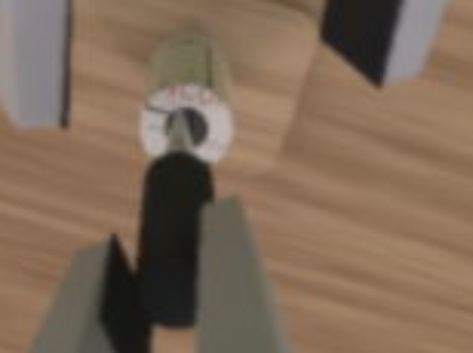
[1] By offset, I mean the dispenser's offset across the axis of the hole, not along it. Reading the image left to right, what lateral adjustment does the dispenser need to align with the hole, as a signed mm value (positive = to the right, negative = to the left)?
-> +1.7 mm

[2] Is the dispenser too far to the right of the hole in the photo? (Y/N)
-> N

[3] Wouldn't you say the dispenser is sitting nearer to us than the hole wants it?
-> Yes
